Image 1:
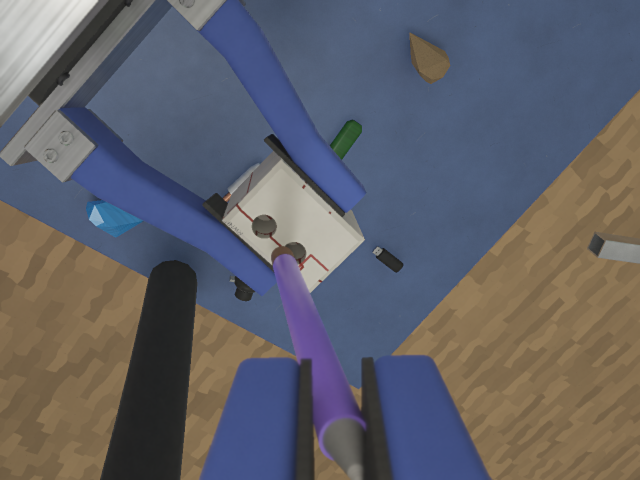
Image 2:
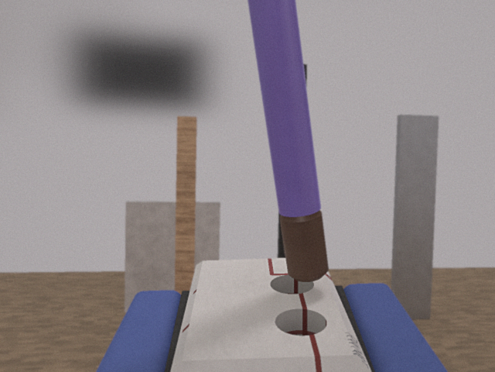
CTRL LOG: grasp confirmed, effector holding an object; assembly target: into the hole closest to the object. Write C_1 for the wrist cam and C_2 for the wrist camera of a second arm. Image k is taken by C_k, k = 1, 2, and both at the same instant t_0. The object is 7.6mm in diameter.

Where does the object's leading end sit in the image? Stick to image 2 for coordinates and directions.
(308, 275)
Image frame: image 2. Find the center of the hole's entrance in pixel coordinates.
(292, 284)
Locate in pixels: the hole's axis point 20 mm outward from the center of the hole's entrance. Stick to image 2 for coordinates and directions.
(291, 182)
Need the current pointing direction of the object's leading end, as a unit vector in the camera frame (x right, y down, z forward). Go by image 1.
[-0.14, -0.20, 0.97]
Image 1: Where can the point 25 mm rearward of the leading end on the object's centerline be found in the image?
(288, 275)
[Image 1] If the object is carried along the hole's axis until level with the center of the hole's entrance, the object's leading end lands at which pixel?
(281, 253)
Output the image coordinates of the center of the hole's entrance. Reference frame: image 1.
(294, 253)
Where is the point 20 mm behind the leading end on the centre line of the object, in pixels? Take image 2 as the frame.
(294, 170)
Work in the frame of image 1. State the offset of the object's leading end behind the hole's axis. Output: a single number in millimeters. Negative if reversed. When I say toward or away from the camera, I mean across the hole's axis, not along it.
-0.2
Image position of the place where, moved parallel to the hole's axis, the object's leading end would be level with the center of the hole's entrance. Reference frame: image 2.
(308, 290)
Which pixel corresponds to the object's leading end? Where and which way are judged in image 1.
(281, 256)
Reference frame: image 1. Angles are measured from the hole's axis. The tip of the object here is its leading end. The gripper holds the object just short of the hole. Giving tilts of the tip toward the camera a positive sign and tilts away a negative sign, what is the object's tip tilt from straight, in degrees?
-6°
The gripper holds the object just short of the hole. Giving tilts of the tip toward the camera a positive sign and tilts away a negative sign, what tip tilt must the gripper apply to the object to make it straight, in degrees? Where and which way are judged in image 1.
+6°
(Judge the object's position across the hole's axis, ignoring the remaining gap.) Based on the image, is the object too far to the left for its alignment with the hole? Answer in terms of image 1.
Yes
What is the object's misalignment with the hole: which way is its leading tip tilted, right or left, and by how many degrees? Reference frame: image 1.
Left, 5 degrees
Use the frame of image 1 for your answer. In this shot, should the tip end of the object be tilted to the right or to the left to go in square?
It should be tilted to the right.
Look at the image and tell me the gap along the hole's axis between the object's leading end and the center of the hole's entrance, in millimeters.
3.2
